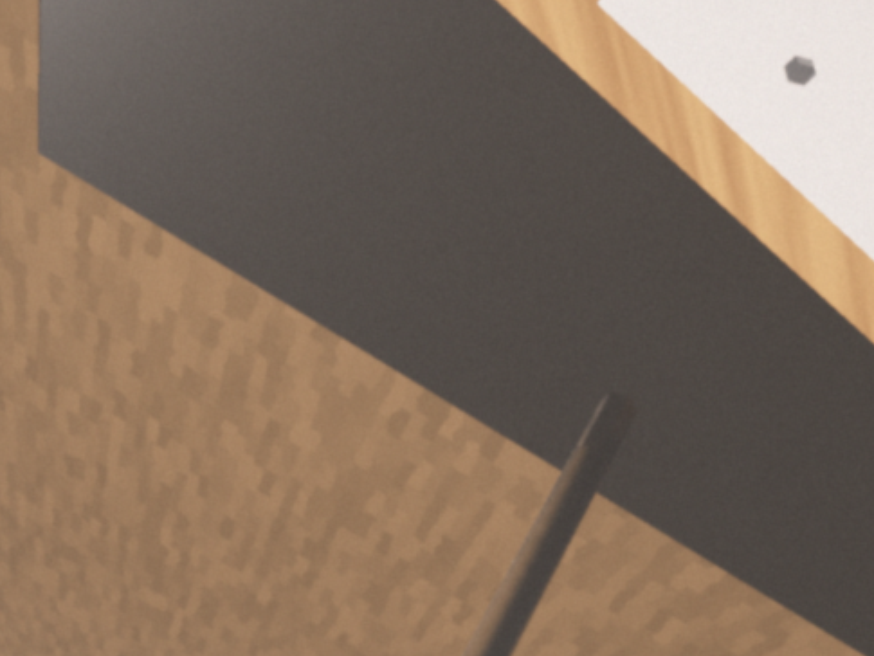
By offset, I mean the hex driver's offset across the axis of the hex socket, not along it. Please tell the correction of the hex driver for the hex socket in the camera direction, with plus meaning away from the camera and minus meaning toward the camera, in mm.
-1.6 mm
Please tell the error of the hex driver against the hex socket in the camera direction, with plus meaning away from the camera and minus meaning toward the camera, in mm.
+1.6 mm
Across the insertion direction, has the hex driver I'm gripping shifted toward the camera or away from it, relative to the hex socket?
It has shifted away from the camera.
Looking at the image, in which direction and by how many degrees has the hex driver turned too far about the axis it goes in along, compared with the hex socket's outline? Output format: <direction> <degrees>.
counterclockwise 6
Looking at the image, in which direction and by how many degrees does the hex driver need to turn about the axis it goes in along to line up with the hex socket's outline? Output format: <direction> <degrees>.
clockwise 6
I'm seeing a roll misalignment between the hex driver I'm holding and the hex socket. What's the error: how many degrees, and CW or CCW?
6° CCW
